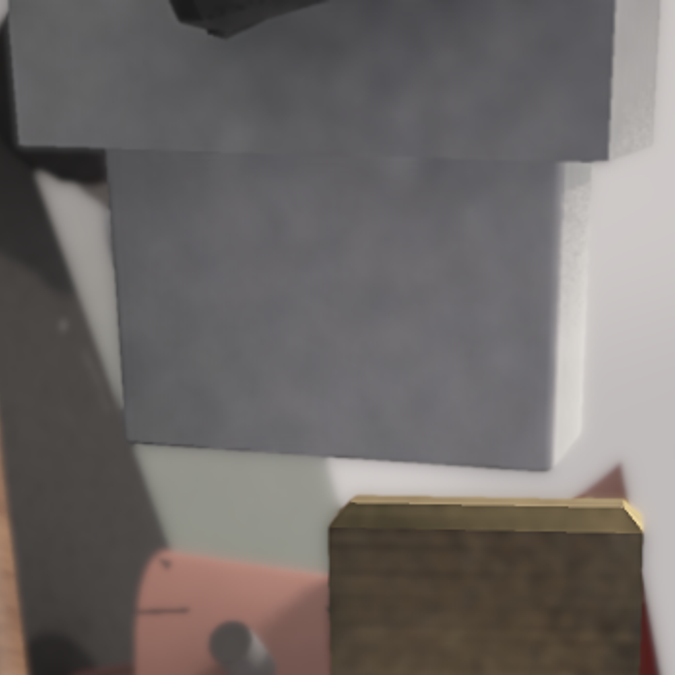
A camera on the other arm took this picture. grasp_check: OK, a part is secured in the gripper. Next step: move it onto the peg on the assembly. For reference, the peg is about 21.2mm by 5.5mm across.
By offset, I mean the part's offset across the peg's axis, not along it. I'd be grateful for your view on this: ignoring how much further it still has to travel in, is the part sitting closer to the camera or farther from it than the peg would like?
closer
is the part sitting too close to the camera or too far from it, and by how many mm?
too close to the camera, 7 mm
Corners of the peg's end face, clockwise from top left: (355, 493), (623, 498), (624, 507), (349, 502)
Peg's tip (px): (487, 500)
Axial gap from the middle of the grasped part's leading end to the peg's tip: 5 mm
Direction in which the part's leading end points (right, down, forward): [-0.02, 0.93, 0.37]
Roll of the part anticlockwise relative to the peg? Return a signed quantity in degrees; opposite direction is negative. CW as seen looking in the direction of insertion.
-9.0
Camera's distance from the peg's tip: 10.8 cm
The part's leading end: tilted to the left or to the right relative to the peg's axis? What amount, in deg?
Left, 0.7°
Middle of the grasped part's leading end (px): (357, 440)
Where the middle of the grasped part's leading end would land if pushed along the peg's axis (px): (359, 525)
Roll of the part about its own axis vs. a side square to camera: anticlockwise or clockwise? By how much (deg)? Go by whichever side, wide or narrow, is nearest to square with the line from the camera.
Clockwise, 17.1°
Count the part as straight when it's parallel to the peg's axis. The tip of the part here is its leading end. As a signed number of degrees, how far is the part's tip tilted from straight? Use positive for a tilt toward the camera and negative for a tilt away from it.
-1.9°
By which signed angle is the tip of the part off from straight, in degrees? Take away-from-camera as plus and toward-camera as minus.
+1.9°
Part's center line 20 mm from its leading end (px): (353, 97)
